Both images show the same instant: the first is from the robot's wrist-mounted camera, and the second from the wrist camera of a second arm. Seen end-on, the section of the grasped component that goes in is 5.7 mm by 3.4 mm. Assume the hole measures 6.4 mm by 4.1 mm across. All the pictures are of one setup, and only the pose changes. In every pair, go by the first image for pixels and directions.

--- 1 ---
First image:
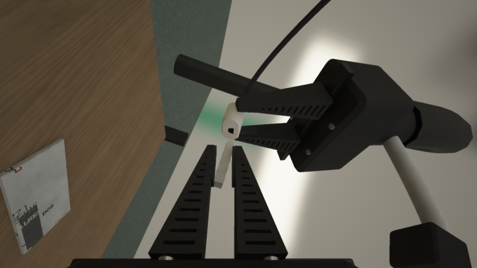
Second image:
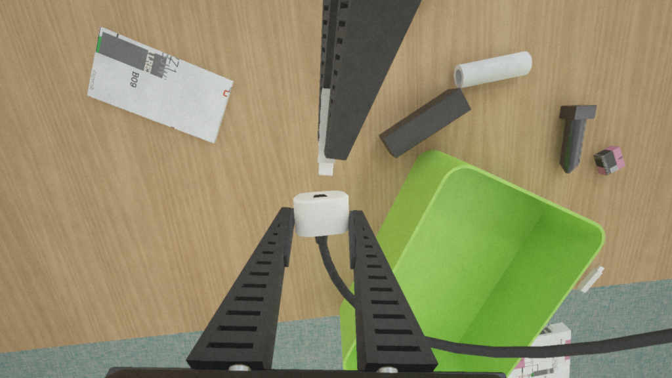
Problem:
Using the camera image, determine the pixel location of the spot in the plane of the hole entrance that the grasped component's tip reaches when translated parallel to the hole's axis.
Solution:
(234, 129)

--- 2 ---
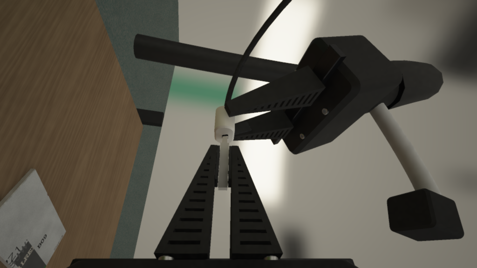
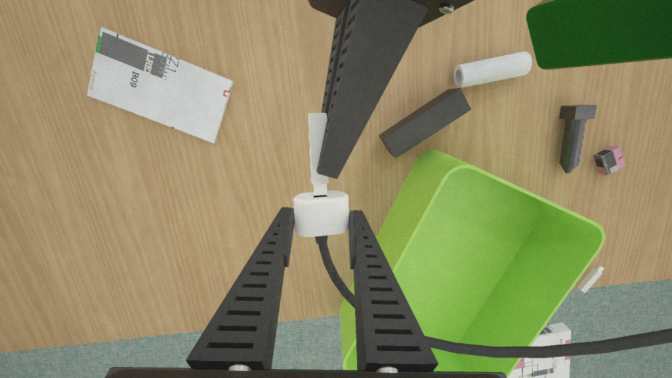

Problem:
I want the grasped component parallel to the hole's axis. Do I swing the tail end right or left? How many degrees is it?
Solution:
0°

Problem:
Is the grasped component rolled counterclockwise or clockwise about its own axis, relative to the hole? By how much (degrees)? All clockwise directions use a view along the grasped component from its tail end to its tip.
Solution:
0°

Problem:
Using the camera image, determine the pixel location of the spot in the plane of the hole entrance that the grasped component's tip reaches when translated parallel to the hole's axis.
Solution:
(225, 136)

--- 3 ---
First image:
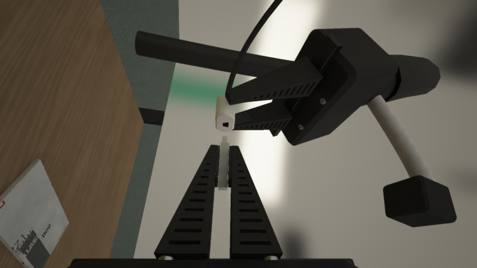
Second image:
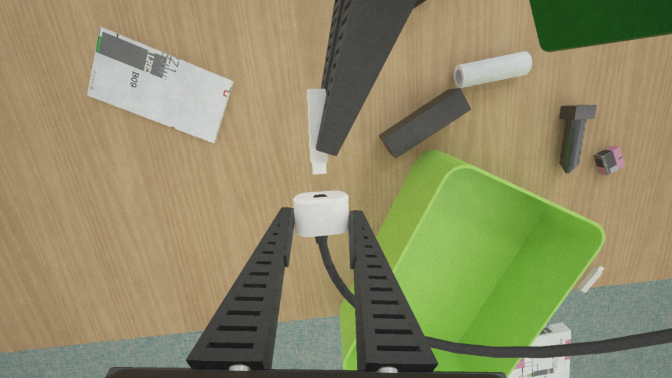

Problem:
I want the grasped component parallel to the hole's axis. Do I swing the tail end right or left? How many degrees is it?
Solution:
0°

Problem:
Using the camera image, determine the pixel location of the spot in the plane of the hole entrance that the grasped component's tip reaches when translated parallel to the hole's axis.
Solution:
(225, 124)

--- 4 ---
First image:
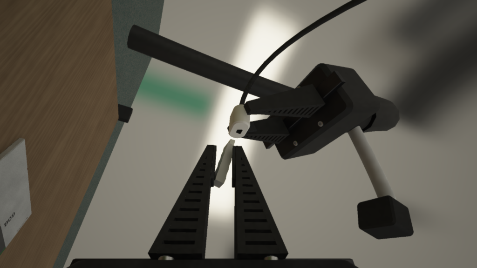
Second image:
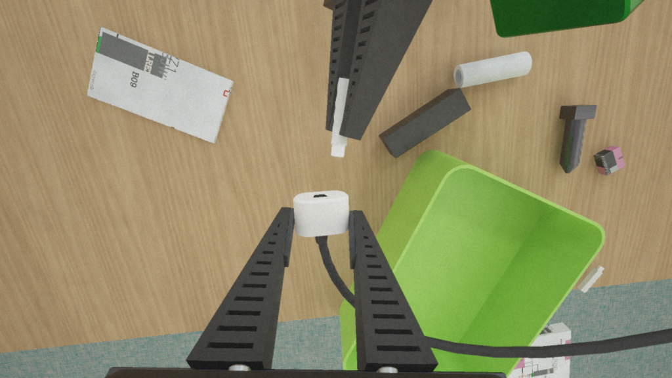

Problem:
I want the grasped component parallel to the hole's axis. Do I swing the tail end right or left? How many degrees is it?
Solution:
Right, 10°

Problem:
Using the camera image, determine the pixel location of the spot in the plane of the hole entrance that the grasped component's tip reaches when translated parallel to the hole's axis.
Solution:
(233, 122)

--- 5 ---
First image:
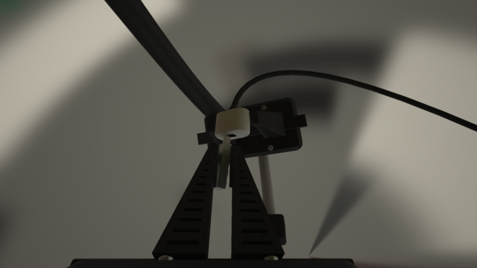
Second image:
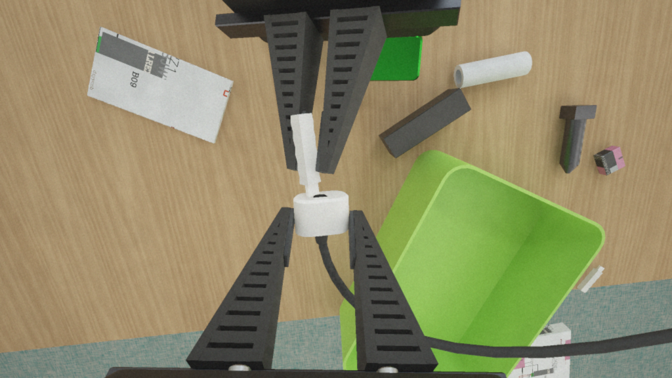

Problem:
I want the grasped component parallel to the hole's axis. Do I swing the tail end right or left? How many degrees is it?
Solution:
Right, 5°

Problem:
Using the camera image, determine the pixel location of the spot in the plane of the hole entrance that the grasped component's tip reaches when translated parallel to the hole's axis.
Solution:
(226, 136)

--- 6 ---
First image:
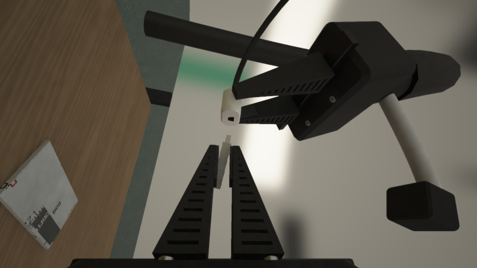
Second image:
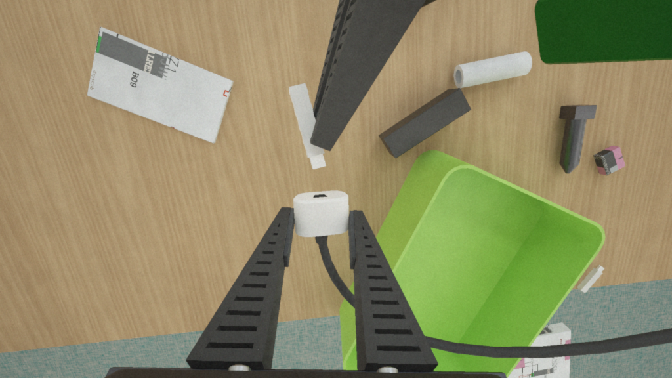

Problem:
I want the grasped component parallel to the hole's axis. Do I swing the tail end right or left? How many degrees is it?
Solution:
Right, 8°

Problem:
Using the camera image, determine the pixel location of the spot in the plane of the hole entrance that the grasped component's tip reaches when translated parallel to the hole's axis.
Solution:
(230, 119)
